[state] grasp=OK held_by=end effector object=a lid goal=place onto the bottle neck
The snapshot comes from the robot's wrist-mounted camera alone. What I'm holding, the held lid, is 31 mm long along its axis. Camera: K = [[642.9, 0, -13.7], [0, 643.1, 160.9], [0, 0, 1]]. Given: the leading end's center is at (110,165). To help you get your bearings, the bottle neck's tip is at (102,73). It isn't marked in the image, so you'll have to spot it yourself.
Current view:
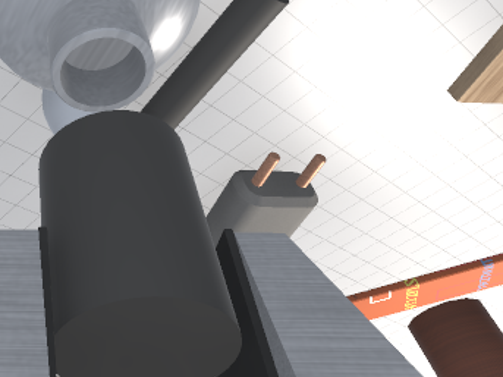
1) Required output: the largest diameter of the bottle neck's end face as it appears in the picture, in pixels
106
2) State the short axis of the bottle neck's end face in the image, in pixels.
83
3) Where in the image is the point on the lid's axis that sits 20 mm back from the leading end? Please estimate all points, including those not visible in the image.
(129,275)
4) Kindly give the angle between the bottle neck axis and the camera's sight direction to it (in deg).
37
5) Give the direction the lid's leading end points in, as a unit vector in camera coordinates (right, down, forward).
[0.02, -0.68, 0.73]
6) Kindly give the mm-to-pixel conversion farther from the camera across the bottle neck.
5.2
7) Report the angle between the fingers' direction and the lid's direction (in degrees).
4
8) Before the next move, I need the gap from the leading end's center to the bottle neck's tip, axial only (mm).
12.8
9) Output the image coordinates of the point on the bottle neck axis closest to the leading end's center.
(113,128)
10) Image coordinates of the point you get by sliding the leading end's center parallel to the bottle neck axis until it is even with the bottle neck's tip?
(101,110)
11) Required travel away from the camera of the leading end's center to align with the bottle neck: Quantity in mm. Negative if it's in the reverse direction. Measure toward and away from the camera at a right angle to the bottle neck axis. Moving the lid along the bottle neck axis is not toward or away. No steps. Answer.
-7.2
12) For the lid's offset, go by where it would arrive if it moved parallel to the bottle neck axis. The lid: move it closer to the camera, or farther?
Closer
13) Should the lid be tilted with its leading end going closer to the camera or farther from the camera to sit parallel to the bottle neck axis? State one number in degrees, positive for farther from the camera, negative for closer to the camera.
-1
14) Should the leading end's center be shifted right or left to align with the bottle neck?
Right
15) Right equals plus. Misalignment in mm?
-1.2 mm
